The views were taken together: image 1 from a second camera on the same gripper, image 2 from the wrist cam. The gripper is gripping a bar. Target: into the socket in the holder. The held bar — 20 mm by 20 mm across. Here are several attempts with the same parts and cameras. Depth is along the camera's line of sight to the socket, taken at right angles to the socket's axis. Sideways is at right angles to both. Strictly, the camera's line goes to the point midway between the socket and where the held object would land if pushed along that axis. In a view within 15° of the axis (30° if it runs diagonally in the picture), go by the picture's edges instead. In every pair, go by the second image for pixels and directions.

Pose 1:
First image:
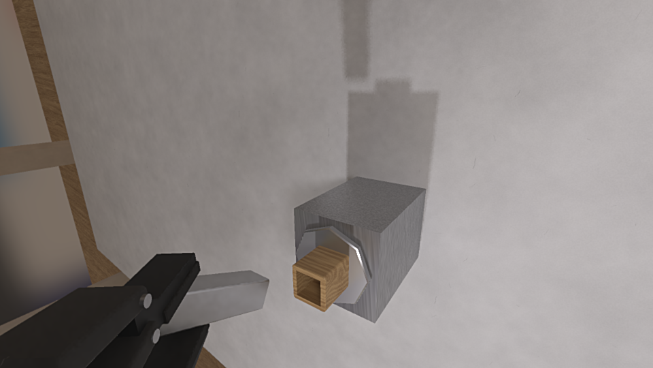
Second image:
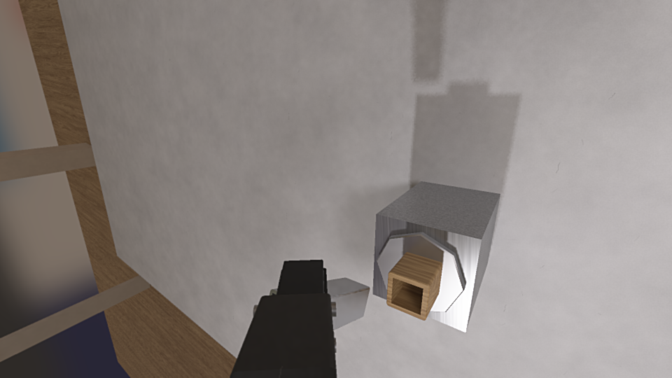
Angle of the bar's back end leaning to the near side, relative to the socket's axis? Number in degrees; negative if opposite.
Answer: +24
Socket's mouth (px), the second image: (406, 296)
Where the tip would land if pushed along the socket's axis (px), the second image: (368, 280)

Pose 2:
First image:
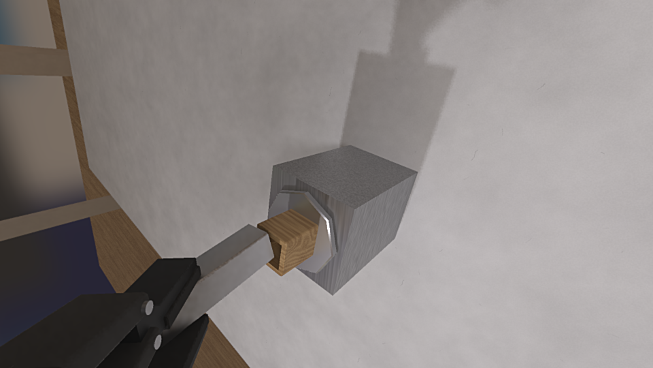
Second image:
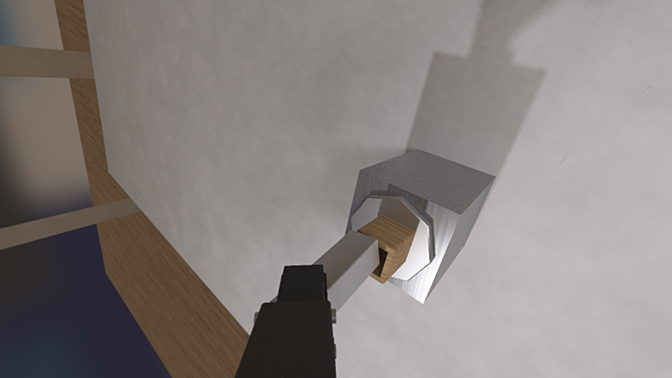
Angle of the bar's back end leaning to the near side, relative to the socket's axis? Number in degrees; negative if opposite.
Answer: -10
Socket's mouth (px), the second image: (370, 256)
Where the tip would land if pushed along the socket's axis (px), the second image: (369, 244)

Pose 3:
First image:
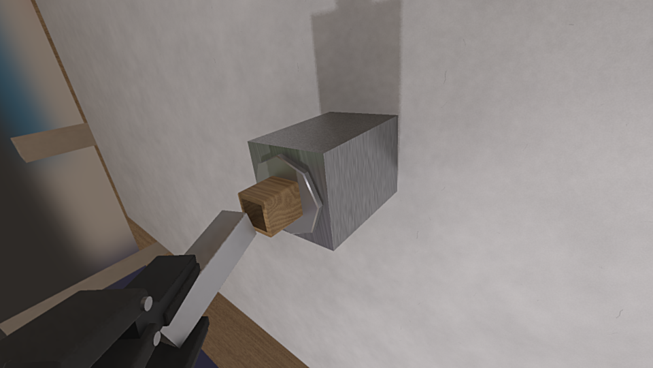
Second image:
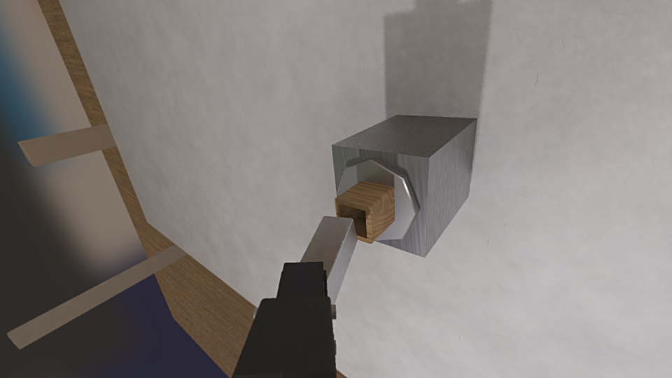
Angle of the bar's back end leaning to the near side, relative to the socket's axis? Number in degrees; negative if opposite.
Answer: +2
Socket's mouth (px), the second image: (352, 221)
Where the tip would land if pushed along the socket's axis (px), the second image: (350, 220)

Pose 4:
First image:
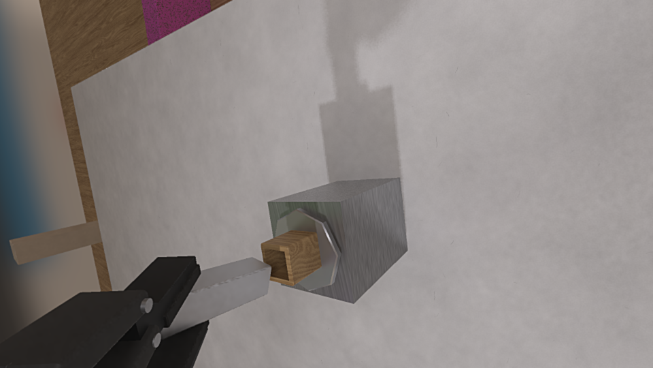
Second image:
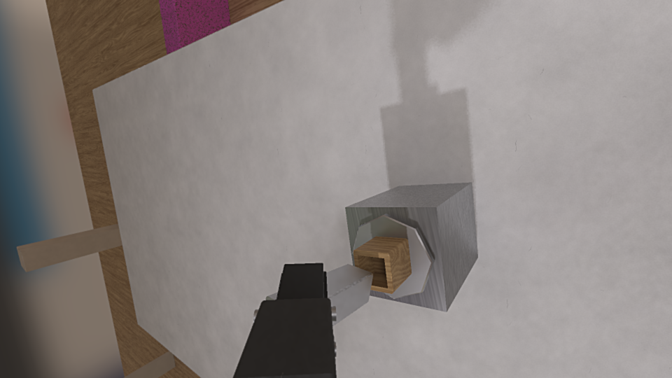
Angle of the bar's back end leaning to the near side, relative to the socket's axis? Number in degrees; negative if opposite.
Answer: +10
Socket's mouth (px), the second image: (372, 271)
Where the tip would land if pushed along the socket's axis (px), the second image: (366, 275)

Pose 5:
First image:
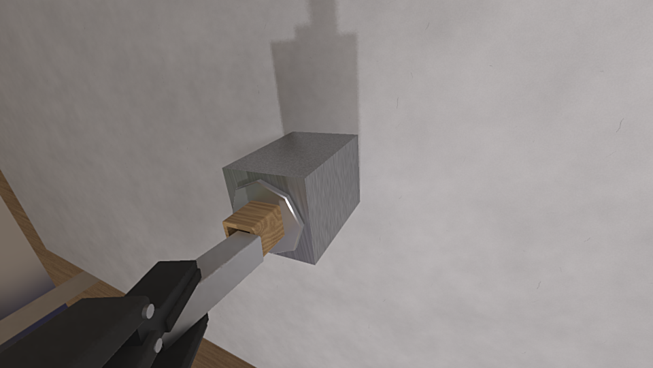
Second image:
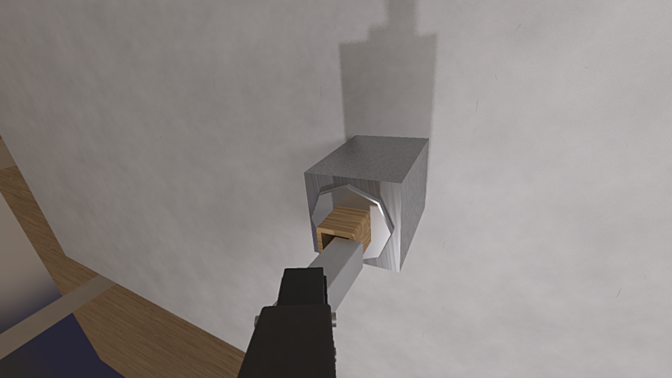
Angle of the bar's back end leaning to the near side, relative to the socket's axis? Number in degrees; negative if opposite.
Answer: +5
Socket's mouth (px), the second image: (335, 247)
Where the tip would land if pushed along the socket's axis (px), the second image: (349, 250)
